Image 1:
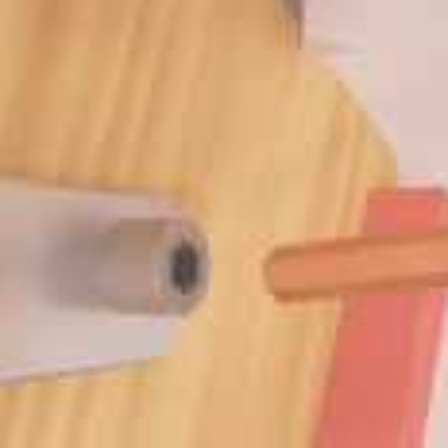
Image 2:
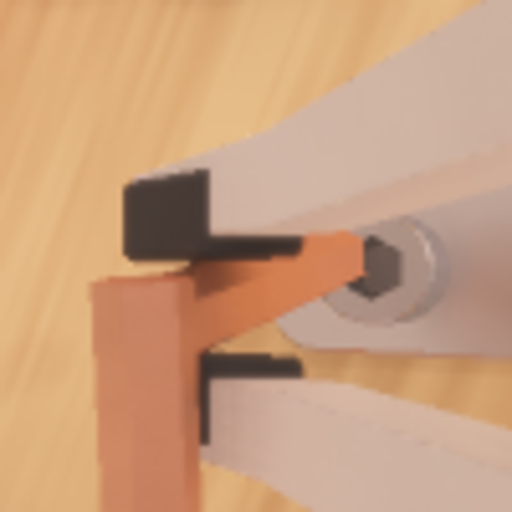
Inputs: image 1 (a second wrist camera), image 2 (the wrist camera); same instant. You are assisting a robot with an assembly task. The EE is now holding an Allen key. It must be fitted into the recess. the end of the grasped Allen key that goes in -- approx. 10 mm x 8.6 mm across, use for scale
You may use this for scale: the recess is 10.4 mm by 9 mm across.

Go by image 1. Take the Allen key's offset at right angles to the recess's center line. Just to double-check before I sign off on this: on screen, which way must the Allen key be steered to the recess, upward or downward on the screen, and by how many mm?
Upward, 1.2 mm
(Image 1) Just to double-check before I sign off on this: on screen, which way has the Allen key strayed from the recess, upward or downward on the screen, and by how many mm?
Downward, 1.2 mm
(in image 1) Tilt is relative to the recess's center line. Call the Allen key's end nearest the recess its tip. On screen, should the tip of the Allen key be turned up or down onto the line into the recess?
up
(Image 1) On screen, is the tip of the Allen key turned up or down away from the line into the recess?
down
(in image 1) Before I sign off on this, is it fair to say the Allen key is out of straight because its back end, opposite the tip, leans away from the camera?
No
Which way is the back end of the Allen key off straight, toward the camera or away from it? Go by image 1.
Toward the camera, by 3.3°.
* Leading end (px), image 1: (275, 275)
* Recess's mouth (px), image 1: (185, 267)
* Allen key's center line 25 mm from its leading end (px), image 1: (407, 260)
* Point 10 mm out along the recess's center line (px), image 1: (234, 268)
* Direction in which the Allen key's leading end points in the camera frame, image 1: [-0.88, 0.12, 0.45]
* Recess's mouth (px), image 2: (371, 268)
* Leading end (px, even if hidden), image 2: (334, 256)
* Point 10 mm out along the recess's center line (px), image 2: (354, 266)
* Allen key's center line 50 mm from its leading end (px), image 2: (235, 294)
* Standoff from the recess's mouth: 17.6 mm
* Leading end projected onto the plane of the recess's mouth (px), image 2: (366, 260)
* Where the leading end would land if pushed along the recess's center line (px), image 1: (188, 274)
